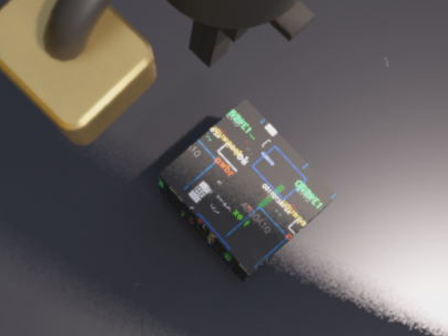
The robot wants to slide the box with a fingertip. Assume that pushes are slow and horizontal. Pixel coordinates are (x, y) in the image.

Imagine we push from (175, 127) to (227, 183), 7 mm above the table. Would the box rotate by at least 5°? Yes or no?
No
